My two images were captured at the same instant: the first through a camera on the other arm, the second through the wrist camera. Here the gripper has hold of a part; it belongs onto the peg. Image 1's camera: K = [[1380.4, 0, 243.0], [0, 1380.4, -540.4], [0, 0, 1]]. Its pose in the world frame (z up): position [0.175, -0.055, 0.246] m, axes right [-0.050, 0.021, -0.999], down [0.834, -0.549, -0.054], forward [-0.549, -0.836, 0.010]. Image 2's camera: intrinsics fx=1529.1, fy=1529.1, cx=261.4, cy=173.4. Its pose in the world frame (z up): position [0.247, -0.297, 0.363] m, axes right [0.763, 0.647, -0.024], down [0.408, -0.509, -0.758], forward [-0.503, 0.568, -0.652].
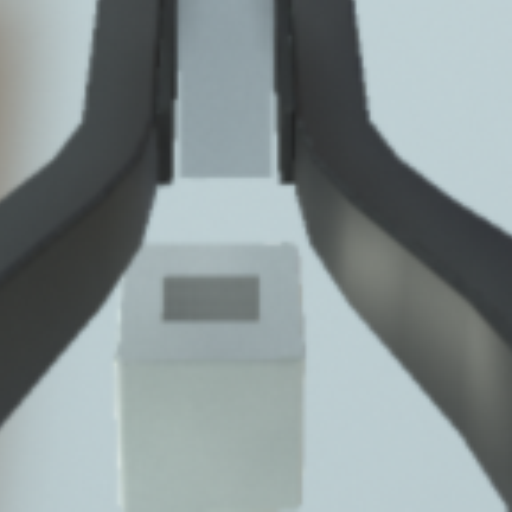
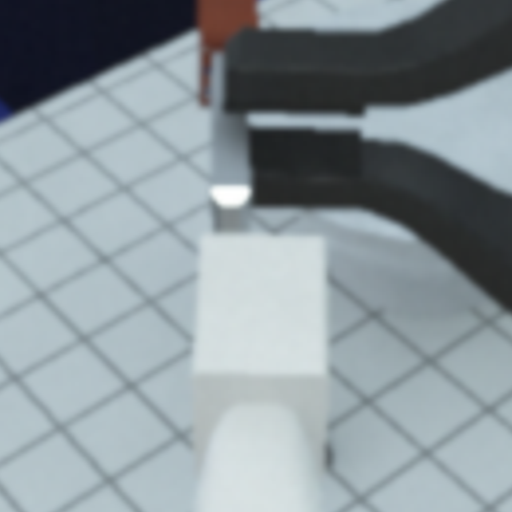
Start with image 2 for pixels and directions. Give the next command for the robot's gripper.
Tilt the part's tail end 2° to the right, pivoting on its leading end. Move the part 3 mm to the left and 1 mm away from the viewer. Then slide it straight on.
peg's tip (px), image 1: [225, 169]
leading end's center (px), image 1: [210, 298]
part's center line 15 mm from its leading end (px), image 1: [211, 415]
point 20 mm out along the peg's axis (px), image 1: [226, 336]
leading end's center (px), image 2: [262, 290]
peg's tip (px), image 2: [230, 222]
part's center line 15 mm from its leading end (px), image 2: [260, 400]
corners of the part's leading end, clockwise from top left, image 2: [200, 231], [327, 234], [320, 344], [202, 341]
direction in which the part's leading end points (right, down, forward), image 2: [0.01, -0.69, 0.73]
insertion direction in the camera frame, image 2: [-0.02, -0.69, 0.73]
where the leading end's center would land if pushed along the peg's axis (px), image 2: [260, 213]
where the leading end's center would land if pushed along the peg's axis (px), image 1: [210, 197]
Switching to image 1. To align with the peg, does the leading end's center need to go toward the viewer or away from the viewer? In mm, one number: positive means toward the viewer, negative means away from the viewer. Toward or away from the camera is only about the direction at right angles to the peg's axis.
-3
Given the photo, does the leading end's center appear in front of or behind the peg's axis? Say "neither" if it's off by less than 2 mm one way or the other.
in front
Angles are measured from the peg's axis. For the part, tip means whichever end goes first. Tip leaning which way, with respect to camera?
Toward the camera.
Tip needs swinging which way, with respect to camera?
Away from the camera.
